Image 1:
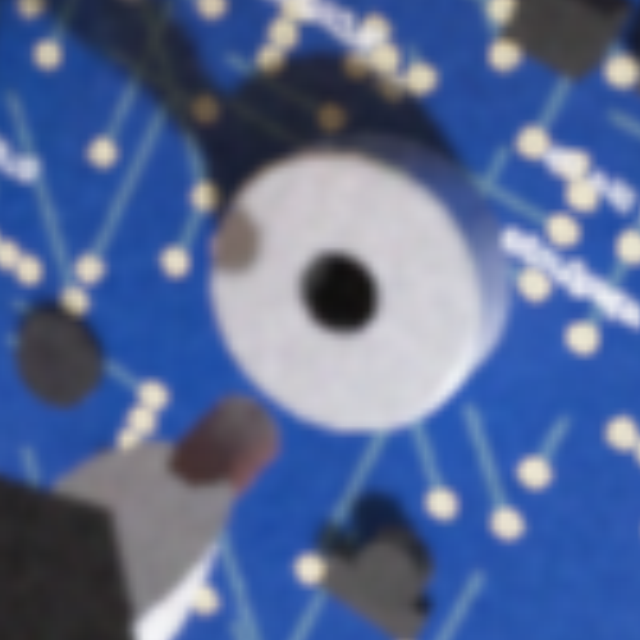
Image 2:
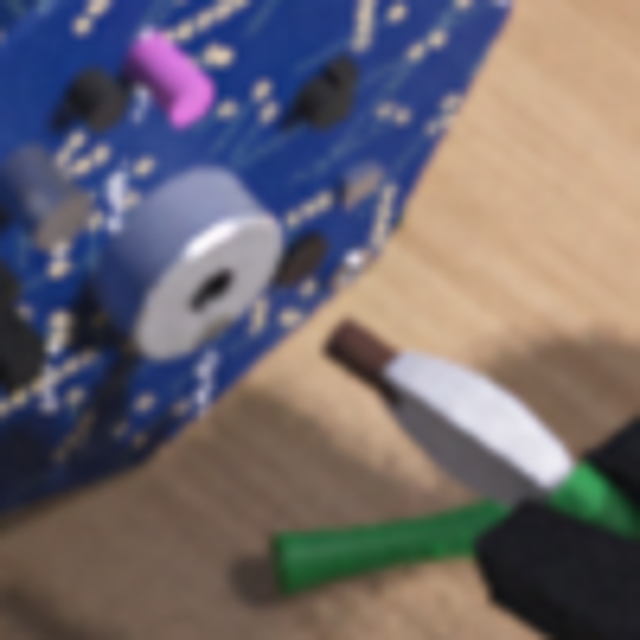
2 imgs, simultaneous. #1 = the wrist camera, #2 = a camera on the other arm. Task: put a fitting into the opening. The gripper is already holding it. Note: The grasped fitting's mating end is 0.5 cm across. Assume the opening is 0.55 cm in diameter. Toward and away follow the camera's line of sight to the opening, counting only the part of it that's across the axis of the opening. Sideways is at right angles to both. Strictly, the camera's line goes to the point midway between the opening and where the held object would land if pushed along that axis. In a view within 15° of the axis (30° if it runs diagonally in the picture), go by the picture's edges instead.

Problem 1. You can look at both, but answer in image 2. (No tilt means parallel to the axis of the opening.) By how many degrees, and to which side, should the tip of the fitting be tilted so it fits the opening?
10° to the right

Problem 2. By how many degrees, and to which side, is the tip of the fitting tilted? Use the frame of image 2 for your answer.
10° to the left

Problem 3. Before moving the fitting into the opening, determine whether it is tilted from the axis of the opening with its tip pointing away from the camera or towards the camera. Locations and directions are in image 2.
towards
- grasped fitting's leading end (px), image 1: (245, 429)
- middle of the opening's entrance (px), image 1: (338, 292)
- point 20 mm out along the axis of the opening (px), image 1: (227, 372)
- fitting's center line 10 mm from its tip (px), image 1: (169, 504)
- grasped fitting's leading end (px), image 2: (335, 335)
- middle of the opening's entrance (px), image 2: (211, 290)
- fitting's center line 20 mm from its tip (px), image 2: (491, 446)
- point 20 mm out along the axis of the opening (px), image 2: (334, 419)
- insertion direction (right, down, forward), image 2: [-0.59, -0.68, 0.44]
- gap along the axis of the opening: 1.25 cm
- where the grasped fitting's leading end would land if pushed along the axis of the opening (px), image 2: (259, 257)
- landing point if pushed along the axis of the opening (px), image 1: (313, 375)

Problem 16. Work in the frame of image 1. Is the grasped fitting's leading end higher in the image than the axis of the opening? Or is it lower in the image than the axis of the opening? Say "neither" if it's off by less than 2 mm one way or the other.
lower

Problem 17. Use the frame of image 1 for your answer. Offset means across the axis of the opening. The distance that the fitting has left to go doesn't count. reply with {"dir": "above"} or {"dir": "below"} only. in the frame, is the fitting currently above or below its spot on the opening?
{"dir": "below"}

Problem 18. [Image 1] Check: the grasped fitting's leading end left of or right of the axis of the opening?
left

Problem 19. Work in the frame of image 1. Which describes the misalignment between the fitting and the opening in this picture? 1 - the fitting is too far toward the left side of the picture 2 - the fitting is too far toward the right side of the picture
1

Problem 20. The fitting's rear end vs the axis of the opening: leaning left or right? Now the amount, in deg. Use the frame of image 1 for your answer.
6° left

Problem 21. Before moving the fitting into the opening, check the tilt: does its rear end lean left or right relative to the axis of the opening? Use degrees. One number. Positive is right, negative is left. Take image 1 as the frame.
-6
